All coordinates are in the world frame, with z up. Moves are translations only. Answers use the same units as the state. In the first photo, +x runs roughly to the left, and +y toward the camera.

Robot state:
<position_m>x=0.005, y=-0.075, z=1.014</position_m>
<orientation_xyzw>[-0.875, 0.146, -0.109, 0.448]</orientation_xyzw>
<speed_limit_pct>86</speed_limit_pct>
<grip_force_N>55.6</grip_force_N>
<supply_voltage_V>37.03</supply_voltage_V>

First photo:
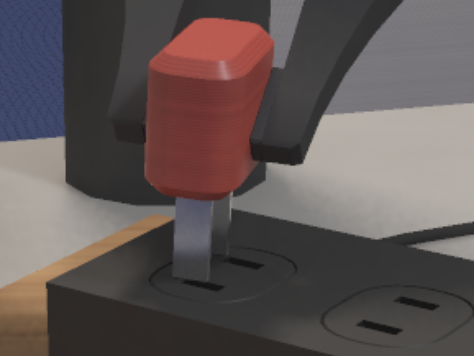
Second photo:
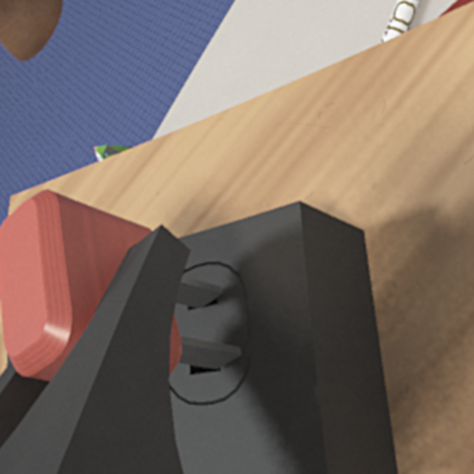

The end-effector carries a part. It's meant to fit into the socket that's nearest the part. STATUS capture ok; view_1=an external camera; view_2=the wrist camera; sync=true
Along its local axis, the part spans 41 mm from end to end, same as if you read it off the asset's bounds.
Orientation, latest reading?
[-0.875, 0.146, -0.109, 0.448]
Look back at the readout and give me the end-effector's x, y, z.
x=0.005, y=-0.075, z=1.014
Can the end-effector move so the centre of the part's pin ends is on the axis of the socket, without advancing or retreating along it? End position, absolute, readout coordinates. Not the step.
x=0.001, y=-0.072, z=1.014
